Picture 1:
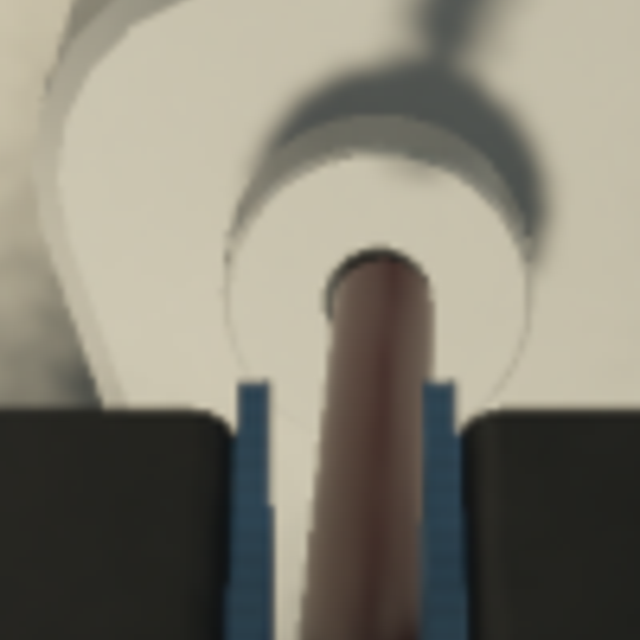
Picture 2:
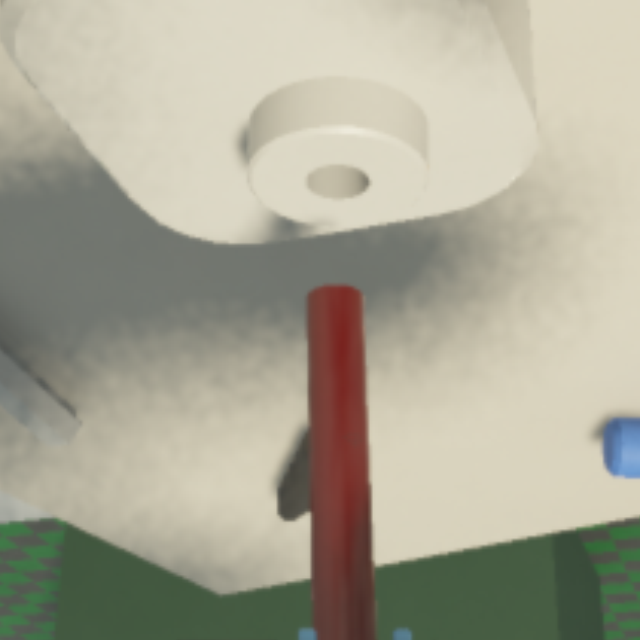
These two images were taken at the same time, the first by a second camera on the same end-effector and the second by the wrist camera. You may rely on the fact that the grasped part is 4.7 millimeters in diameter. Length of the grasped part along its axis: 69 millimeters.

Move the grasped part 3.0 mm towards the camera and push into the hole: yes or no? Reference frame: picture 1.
No. That move goes the wrong way. Shift the grasped part 3.0 mm away from the camera. Then push it straight in.
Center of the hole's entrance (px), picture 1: (378, 300)
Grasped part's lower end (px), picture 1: (383, 310)
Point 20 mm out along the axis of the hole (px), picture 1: (382, 467)
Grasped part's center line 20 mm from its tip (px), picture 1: (372, 492)
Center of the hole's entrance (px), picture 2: (337, 182)
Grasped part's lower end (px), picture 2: (335, 298)
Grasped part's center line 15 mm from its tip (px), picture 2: (339, 469)
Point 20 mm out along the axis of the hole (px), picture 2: (335, 401)
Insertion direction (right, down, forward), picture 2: [0.01, -0.86, 0.51]
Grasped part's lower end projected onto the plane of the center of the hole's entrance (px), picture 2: (336, 200)
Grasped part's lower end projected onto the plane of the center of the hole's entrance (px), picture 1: (381, 241)
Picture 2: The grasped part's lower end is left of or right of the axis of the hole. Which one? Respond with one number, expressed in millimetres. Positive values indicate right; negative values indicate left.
-0.1
